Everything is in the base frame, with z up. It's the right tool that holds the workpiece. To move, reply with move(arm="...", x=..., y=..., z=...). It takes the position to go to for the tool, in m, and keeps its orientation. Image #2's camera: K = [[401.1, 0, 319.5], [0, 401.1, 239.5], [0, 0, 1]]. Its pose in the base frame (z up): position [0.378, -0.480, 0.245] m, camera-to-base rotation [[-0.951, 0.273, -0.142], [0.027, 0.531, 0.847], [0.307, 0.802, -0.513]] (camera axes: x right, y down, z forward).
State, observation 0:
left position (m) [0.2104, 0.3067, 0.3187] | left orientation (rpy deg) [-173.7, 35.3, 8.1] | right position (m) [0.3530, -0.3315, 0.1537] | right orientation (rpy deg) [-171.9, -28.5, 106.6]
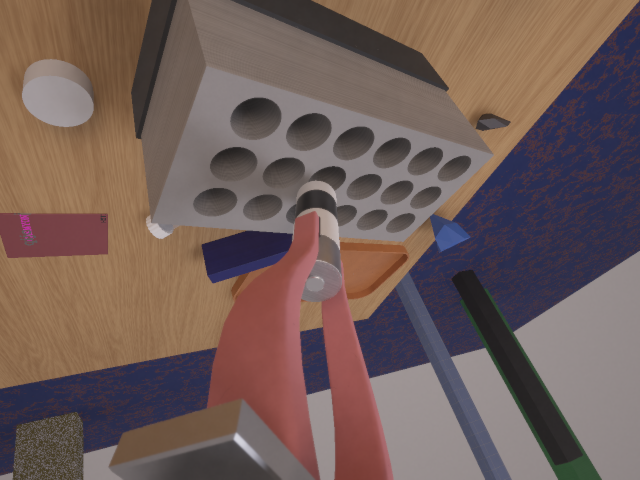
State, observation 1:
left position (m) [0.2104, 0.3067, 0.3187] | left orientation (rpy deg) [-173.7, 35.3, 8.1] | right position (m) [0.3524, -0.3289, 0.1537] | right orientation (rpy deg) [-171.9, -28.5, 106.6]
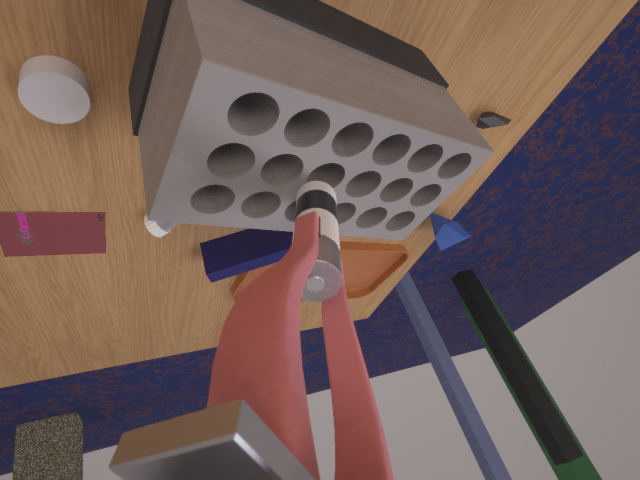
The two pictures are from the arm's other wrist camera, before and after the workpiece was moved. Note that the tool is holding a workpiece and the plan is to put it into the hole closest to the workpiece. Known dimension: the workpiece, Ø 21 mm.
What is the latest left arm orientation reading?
[-173.7, 35.3, 8.1]

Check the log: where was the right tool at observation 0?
[0.3530, -0.3315, 0.1537]
